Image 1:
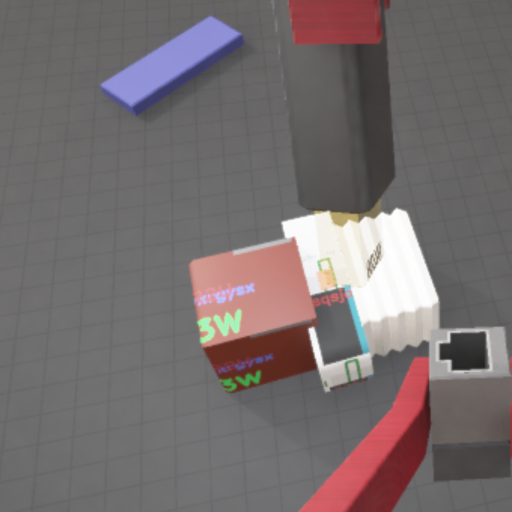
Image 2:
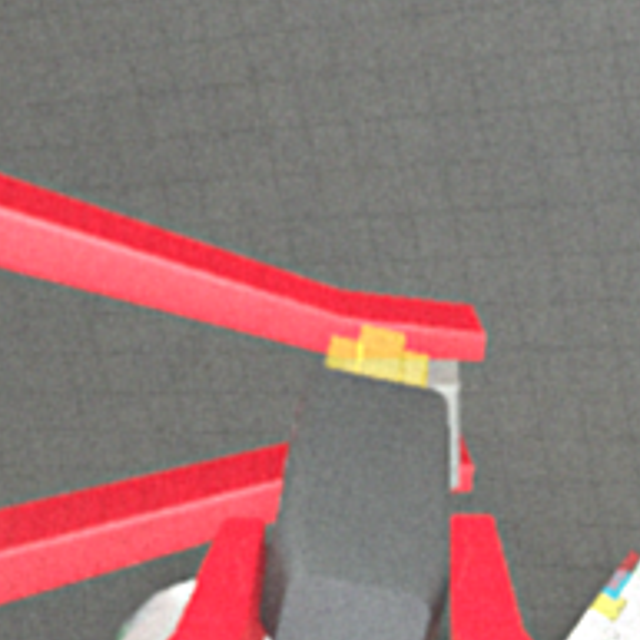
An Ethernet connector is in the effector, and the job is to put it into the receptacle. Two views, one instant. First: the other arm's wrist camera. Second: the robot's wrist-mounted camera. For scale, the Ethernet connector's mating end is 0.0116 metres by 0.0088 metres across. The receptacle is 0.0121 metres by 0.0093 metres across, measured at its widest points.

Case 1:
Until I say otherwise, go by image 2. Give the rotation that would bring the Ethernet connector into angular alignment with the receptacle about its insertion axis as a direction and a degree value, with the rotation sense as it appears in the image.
anticlockwise 13 deg
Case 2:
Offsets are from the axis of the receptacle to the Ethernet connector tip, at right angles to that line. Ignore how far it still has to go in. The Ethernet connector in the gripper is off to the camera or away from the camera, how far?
To the camera, 19.1 mm.
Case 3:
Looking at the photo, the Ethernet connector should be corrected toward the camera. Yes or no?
No
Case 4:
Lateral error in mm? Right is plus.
-3.9 mm
